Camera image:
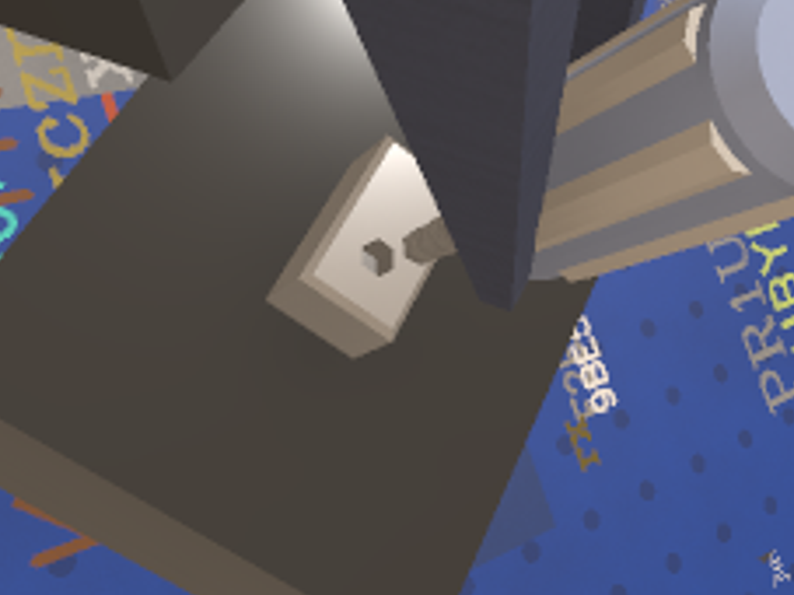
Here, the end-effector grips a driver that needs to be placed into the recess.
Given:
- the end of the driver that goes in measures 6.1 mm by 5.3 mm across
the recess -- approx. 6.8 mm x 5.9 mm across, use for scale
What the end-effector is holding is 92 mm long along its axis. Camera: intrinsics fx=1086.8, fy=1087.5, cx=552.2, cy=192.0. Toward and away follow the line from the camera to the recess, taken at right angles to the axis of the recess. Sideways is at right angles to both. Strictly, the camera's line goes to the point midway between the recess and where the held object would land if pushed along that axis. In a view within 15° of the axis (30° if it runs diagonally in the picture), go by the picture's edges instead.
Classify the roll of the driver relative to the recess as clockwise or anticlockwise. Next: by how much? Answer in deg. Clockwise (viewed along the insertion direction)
7.4 degrees anticlockwise
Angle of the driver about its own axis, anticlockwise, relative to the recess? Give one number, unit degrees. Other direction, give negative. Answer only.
+7.4
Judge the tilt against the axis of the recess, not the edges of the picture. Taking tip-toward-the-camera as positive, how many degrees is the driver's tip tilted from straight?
-4.0 degrees
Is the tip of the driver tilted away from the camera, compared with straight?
Yes
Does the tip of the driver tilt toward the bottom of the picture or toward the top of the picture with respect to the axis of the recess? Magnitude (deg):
2.4 degrees up
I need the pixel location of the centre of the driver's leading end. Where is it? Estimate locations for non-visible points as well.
(417, 247)
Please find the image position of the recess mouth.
(378, 257)
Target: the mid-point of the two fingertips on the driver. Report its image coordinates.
(552, 204)
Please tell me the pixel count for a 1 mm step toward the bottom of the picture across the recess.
5.8
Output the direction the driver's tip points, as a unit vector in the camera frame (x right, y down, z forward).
[-0.51, 0.23, 0.83]
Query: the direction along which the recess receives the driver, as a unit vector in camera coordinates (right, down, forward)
[-0.54, 0.29, 0.79]
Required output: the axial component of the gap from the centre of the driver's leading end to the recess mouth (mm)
13.6
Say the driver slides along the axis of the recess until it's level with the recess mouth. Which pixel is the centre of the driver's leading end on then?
(382, 267)
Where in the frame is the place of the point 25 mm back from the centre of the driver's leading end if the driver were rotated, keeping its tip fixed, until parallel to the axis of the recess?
(494, 204)
